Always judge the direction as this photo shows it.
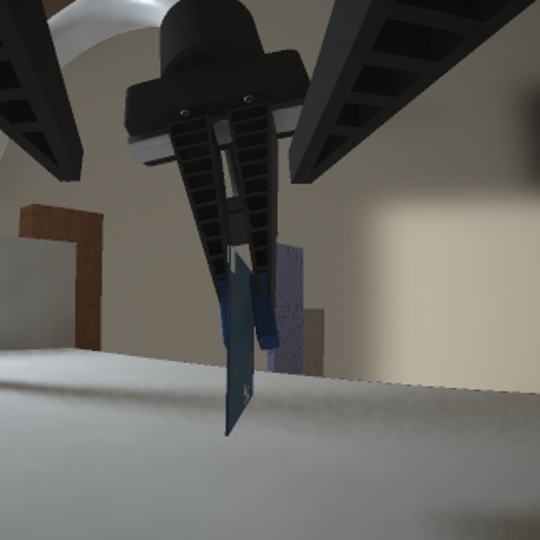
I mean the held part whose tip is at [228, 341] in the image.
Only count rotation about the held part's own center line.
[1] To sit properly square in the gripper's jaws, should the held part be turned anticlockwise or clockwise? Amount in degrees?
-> 10° anticlockwise
